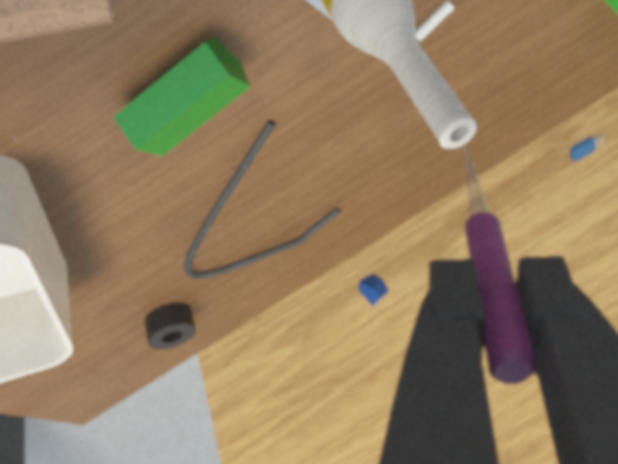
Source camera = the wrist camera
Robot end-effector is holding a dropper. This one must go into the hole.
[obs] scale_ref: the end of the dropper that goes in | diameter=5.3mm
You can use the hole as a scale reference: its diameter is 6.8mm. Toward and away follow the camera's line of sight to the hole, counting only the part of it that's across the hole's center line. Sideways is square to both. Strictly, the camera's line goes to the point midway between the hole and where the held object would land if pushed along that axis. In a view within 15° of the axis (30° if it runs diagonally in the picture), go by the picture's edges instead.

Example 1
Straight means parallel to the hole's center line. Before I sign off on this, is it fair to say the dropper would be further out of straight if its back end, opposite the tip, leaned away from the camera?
No

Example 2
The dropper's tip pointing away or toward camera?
away

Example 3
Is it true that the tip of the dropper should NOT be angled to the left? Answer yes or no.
no
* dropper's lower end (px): (465, 145)
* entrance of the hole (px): (459, 134)
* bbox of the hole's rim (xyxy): [449, 126, 468, 142]
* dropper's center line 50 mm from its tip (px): (489, 259)
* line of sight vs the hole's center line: 55.5°
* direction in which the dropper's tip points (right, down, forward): [0.00, -0.50, 0.87]
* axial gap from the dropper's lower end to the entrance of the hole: 3.7 mm
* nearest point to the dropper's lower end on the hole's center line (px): (464, 142)
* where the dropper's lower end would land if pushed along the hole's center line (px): (459, 137)
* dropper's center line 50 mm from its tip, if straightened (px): (561, 284)
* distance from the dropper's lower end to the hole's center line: 1.5 mm
